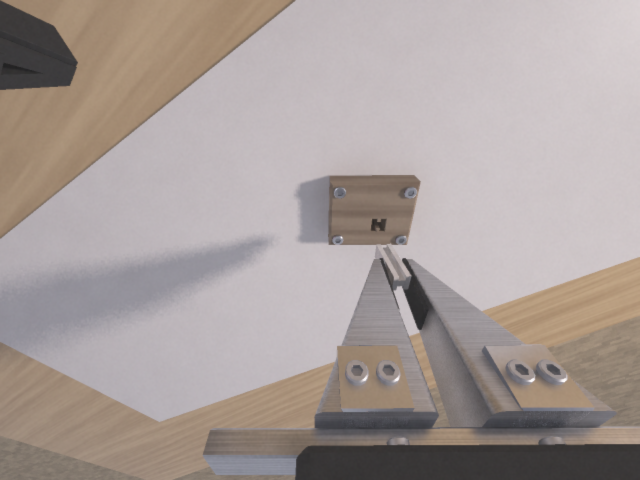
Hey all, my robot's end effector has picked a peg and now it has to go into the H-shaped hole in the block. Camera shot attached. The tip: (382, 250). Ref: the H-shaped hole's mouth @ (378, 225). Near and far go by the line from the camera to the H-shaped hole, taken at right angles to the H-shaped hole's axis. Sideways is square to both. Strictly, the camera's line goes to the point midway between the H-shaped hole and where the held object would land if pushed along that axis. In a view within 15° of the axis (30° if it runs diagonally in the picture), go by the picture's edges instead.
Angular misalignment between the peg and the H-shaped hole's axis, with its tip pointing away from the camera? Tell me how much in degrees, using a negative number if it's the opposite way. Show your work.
If it were straight, the peg would be seen about 37° from end-on
It's seen about 40° from end-on
Its rear end leans 40 - 37 = 3° further from the camera, so its tip points nearer to the camera
Answer: -3

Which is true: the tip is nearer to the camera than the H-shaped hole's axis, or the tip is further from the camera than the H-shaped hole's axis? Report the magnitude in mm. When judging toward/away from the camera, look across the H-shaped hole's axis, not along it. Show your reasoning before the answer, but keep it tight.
Tip at (382, 250), H-shaped hole at (378, 225)
Gap along the axis ≈ 29.7 mm
Pushed straight in, it lands at (372, 222)
Its miss has a component of 4.9 px nearer to the camera
Scale that way ≈ 1.41 px/mm
Offset = 4.9 / 1.41 = 3.5 mm
Answer: Nearer, 3.5 mm

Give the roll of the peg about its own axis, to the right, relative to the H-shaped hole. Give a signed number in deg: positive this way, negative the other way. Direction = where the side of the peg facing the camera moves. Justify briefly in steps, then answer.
Across its tip, its midline runs from (375, 250) to (389, 249)
Matched to the H-shaped hole, that would run from (375, 250) to (389, 249)
So it's rolled about 0°
Answer: 0

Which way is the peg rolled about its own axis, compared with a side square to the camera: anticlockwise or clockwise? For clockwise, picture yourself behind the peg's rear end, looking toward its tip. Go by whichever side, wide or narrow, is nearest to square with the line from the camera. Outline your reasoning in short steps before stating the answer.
Across its tip, its midline runs from (375, 250) to (389, 249)
Square to the camera, that would run from (376, 253) to (389, 246)
So it's rolled about 31° clockwise
Answer: Clockwise

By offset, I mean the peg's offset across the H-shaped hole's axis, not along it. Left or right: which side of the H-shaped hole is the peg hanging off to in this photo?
left

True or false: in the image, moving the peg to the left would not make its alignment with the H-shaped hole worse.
False

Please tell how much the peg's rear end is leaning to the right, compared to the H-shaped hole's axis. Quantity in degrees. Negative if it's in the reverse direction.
6

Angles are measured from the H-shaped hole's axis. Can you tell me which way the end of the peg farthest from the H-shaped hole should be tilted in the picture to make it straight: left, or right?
Left
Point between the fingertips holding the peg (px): (390, 267)
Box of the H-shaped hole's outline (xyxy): [370, 219, 386, 231]
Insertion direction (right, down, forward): [0.00, -0.54, 0.84]
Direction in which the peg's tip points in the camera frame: [-0.12, -0.54, 0.83]
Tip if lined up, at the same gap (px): (389, 253)
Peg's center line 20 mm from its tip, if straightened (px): (392, 276)
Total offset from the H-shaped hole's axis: 4.3 mm
